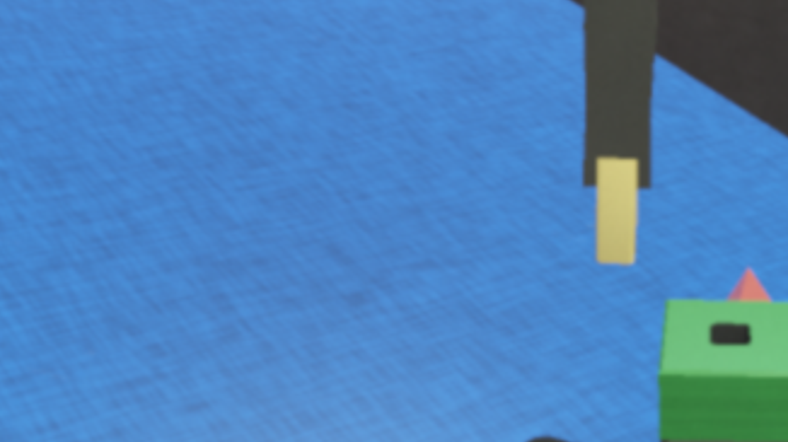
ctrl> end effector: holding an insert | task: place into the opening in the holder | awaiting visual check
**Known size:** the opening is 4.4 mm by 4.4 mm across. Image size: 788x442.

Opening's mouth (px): [730, 334]
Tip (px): [615, 255]
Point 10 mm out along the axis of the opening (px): [731, 253]
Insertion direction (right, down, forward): [-0.01, 0.86, 0.51]
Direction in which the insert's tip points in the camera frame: [-0.06, 0.88, 0.47]
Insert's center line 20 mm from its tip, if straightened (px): [609, 65]
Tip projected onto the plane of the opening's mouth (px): [619, 364]
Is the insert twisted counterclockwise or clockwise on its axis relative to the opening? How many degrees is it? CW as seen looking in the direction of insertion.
Hard to tell from this view: somewhere between 5° clockwise and 24° counterclockwise. I'd look again from closer, or from another side.
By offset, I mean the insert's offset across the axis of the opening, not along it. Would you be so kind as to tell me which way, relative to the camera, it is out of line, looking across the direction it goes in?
Toward the camera
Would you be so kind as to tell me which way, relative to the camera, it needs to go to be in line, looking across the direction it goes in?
Away from the camera
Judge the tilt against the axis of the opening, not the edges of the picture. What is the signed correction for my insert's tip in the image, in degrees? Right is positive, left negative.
3°
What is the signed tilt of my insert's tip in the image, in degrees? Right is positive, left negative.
-3°
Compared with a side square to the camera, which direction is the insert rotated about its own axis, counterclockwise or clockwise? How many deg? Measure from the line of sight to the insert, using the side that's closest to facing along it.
Hard to tell from this view: somewhere between 29° clockwise and 1° counterclockwise. I'd look again from closer, or from another side.
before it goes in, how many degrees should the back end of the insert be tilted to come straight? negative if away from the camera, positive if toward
+3°
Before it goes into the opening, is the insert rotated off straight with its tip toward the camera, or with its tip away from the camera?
It's rotated with its tip toward the camera.
